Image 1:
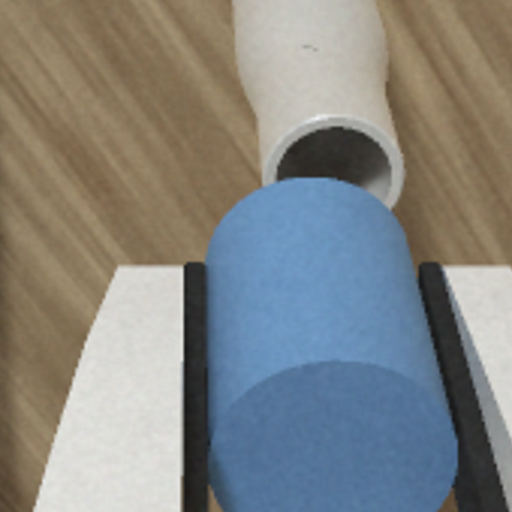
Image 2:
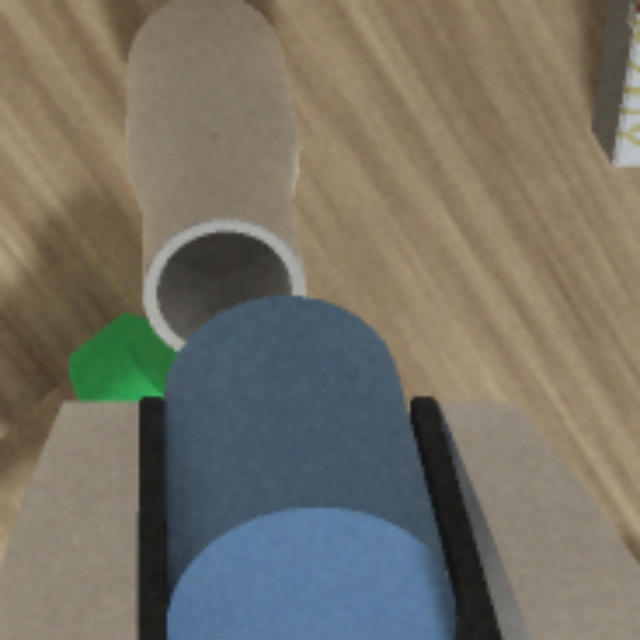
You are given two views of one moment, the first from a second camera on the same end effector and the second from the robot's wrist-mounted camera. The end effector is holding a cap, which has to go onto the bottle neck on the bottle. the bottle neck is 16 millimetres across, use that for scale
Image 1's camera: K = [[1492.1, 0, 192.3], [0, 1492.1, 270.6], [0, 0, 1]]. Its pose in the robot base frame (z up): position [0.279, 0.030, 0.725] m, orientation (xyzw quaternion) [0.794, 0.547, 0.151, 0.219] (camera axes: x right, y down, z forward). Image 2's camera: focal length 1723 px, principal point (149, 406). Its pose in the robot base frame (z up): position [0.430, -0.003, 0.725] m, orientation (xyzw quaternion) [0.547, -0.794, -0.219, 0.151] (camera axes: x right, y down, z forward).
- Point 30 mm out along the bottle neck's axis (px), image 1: (359, 325)
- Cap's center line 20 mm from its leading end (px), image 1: (321, 381)
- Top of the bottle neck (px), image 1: (333, 179)
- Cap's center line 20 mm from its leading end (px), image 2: (299, 531)
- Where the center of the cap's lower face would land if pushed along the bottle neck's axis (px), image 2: (268, 296)
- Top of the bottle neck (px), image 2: (224, 292)
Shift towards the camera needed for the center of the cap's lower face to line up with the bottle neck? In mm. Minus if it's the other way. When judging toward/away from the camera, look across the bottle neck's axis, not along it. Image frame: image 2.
0.9
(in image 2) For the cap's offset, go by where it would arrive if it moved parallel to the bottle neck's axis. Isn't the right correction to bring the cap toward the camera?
Yes
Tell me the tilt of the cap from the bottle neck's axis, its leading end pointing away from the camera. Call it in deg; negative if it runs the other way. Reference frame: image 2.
0.0
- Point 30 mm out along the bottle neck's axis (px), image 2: (237, 460)
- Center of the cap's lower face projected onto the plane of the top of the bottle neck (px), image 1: (295, 177)
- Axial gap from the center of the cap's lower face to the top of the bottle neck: 19.7 mm
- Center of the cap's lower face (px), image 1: (307, 266)
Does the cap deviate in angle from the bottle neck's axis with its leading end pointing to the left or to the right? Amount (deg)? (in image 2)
0.0 degrees
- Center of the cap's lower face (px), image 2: (281, 399)
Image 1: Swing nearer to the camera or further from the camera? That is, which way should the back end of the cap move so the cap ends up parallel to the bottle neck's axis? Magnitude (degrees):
0.0 degrees
